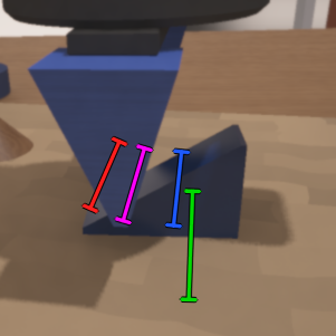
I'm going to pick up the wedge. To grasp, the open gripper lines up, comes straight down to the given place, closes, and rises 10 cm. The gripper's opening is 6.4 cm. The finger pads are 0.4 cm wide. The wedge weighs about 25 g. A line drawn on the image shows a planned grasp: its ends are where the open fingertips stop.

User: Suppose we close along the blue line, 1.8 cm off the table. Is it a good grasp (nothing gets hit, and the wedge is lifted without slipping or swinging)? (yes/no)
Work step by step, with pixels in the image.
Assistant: Open fingertips: [173, 225] and [181, 151]
Way in: clear.
The fingers overlap it by 0.9 cm from their tips.
Width at the pads: 2.2 cm
Once gripped, the pads press on it about 5° from head-on.
Weight: about 25 g
Center of mass: [181, 193], 0.1 cm horizontally from the middle of where it's gripped
The pads can hold that.
Answer: yes
